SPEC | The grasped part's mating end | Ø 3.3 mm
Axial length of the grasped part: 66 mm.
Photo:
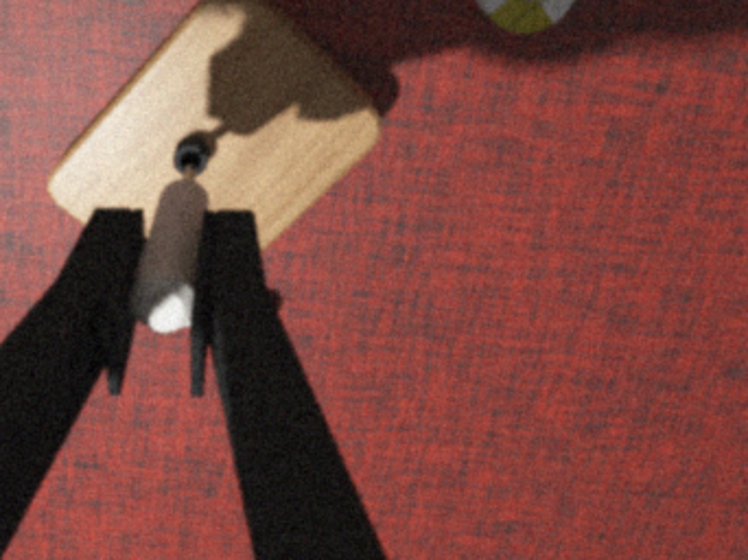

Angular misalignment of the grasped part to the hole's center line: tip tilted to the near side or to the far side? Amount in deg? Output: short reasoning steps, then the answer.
Tip at (192, 164)
50 mm back along its center line: (171, 263)
If it were straight, that would be at (171, 263)
The difference has a component of 0.1 px to the far side
At about 4.6 px/mm, that's 0.1 / 4.6 = 0.0 mm
Its rear end leans asin(0.0 / 50) = 0° that way
Answer: 0°
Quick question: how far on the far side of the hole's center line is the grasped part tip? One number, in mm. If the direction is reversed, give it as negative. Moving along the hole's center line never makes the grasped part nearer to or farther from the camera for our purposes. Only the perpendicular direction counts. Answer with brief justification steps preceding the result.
Tip at (192, 164), hole at (190, 161)
Gap along the axis ≈ 3.9 mm
Pushed straight in, it lands at (193, 158)
Its miss has a component of 3.3 px to the near side
Scale that way ≈ 3.6 px/mm
Offset = 3.3 / 3.6 = 0.9 mm
Answer: -0.9
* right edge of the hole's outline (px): (201, 163)
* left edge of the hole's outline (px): (178, 159)
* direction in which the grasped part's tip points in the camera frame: [-0.01, -0.38, 0.92]
